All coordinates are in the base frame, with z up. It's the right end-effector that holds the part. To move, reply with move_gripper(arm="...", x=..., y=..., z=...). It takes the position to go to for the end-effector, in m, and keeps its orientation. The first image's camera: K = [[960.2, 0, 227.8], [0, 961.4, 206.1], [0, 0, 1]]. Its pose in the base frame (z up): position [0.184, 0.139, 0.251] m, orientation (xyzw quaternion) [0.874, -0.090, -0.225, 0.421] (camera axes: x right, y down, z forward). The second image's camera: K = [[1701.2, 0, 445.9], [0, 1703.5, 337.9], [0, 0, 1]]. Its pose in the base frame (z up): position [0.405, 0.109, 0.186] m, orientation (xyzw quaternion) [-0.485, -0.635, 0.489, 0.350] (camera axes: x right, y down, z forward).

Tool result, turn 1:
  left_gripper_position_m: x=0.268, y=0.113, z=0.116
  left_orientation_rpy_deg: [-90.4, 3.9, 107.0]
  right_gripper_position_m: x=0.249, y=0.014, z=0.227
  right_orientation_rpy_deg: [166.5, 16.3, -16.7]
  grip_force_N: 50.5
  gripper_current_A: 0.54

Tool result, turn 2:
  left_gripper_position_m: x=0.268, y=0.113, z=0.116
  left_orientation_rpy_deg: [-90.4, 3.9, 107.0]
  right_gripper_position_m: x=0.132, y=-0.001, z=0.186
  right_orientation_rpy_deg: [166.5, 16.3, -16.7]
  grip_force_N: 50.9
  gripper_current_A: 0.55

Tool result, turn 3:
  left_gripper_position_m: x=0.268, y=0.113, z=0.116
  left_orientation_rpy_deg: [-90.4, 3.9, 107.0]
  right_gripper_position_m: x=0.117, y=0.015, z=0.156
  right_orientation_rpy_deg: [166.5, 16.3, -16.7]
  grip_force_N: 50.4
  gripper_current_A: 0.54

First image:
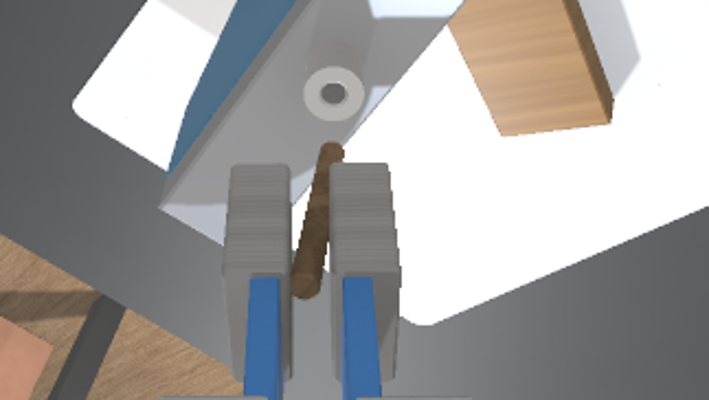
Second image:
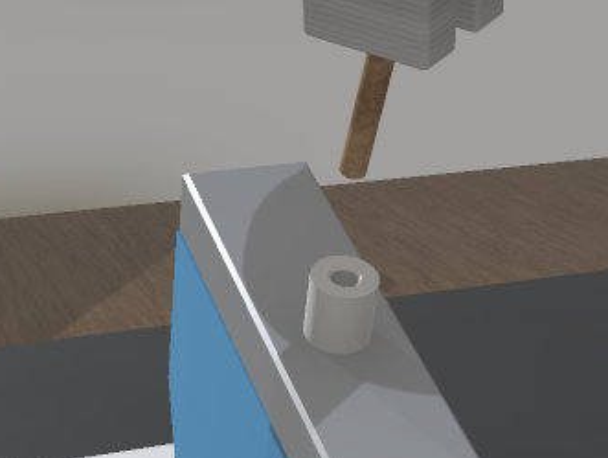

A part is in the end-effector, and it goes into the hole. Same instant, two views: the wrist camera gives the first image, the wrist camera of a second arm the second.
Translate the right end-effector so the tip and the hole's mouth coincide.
move_gripper(arm="right", x=0.110, y=0.010, z=0.134)
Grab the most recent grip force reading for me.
50.4 N
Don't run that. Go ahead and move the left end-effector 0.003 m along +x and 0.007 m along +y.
move_gripper(arm="left", x=0.271, y=0.120, z=0.116)
